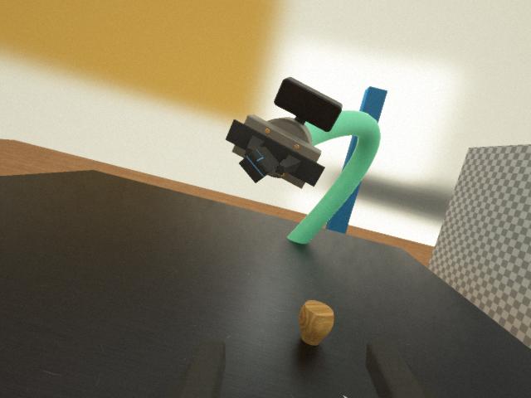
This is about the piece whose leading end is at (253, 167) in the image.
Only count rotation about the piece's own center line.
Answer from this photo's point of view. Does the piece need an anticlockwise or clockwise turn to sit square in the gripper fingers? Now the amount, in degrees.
anticlockwise, 22 deg
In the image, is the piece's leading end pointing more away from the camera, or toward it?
toward
